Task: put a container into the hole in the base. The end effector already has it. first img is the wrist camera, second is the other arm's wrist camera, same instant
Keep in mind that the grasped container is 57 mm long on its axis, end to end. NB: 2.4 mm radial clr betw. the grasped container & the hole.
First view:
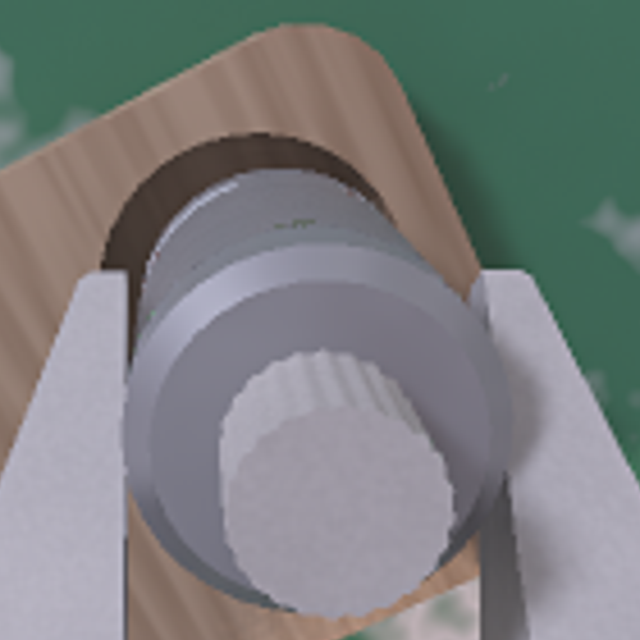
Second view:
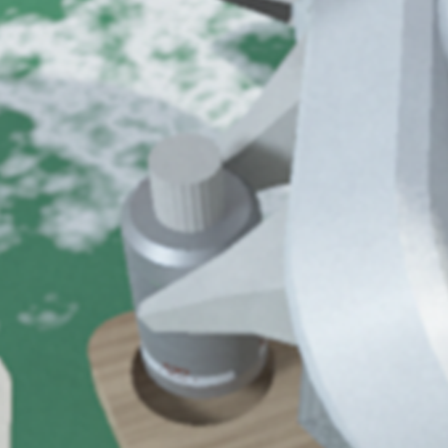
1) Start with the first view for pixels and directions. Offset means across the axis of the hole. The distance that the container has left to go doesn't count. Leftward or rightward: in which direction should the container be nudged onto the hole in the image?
Leftward

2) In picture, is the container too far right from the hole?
Yes
